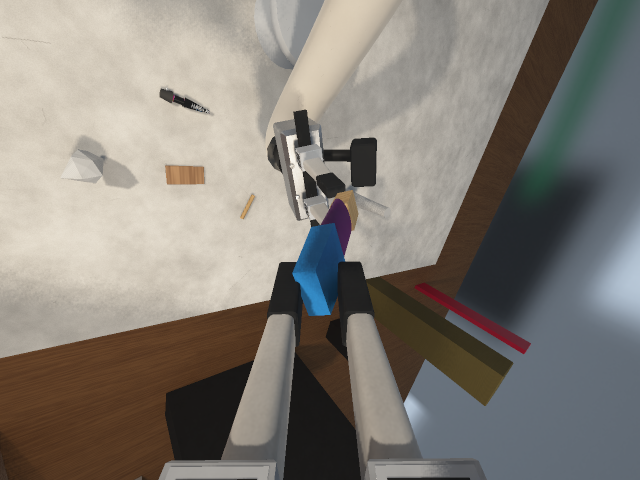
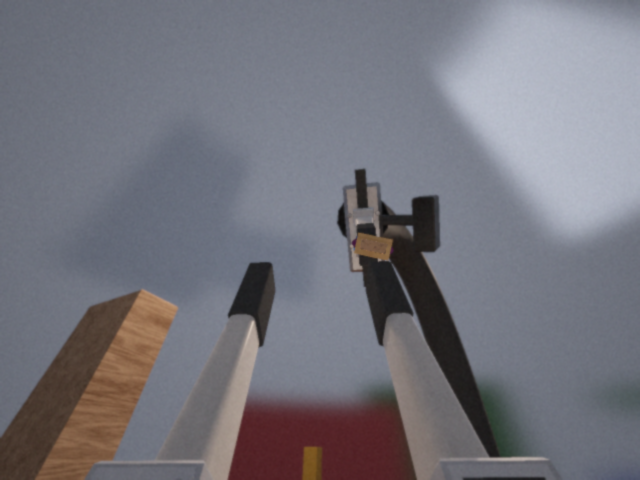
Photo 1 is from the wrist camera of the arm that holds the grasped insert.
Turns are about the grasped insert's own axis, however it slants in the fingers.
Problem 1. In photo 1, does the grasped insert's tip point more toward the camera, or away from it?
Away
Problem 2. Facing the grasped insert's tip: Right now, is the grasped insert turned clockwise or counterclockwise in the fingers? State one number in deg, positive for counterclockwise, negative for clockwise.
-16.1
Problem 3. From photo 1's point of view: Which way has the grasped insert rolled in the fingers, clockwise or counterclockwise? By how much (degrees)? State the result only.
Counterclockwise, 16.1°
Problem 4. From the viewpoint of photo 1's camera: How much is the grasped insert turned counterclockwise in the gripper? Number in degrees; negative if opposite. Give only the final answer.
16.1
